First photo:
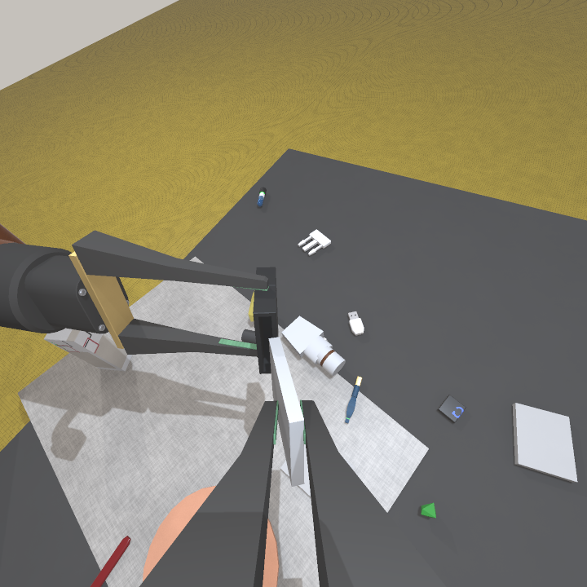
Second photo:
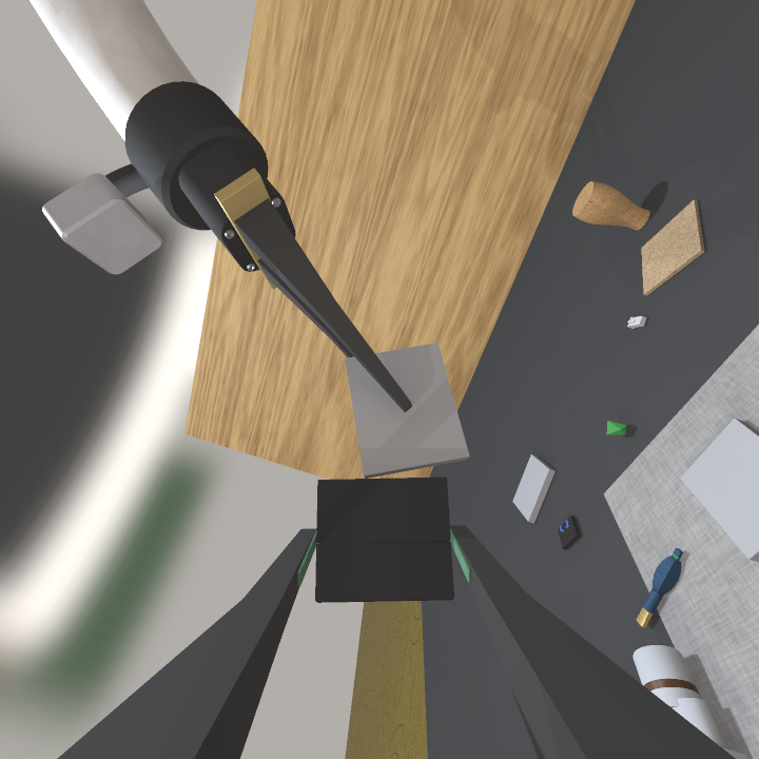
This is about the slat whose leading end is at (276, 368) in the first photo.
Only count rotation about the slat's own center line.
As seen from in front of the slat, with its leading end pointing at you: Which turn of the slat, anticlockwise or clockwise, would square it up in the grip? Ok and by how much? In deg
Anticlockwise, 1°
